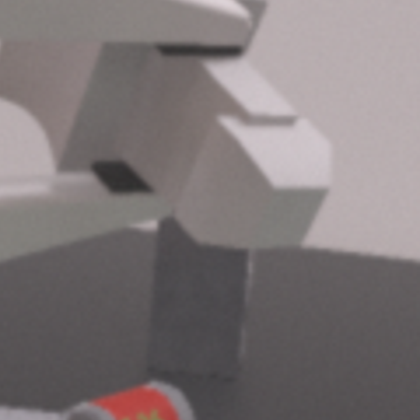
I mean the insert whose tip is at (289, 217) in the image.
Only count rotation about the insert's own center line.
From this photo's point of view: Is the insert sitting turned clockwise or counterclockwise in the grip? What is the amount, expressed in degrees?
Clockwise, 1°

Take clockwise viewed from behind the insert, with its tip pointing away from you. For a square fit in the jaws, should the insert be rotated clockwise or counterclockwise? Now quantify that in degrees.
Clockwise, 1°
